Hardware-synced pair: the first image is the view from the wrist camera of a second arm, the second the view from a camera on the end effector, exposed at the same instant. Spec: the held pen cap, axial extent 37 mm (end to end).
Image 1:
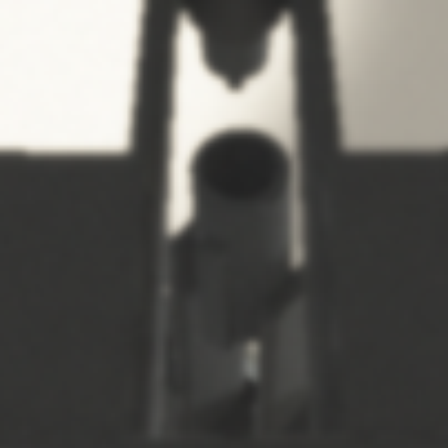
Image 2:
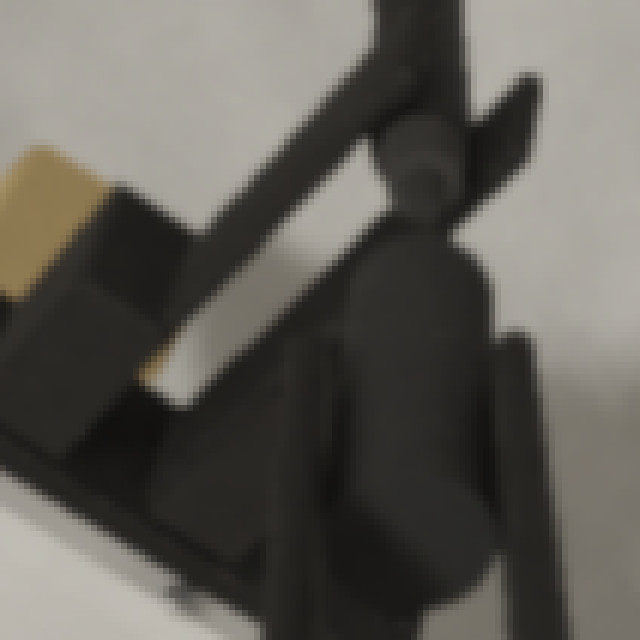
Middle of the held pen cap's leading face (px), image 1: (239, 167)
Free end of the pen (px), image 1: (235, 83)
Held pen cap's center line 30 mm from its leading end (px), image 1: (245, 281)
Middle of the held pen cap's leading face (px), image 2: (422, 296)
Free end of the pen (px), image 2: (424, 211)
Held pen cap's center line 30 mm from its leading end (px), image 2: (412, 486)
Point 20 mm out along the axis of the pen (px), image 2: (427, 310)
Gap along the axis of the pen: 18.1 mm
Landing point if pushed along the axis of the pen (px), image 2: (420, 207)
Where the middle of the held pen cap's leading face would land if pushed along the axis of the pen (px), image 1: (240, 83)
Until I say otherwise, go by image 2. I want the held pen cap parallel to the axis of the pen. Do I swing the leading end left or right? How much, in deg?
Left, 2°
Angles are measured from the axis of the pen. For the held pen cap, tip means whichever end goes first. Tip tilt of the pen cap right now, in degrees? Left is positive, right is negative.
-2°
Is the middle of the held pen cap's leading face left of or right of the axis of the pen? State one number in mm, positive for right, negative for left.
-0.4
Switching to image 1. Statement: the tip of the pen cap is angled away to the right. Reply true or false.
false
